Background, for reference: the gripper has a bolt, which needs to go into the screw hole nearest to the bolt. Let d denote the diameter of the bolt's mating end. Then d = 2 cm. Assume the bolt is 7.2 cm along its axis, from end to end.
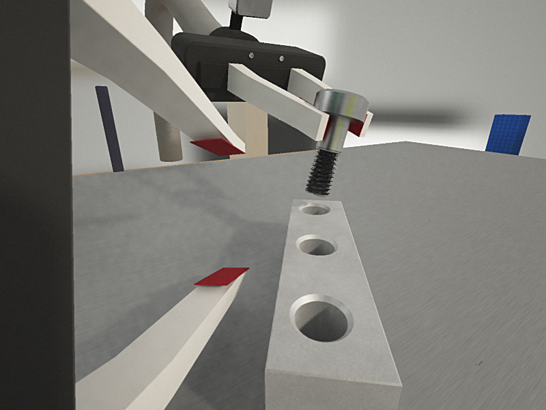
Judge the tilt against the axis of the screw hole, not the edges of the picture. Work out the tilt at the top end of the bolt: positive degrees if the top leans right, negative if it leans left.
+12°

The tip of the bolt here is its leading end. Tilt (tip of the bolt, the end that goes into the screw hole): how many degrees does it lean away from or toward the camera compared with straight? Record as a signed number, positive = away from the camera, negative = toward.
-9°

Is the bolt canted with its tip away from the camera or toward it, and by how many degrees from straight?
Tip toward the camera, 9°
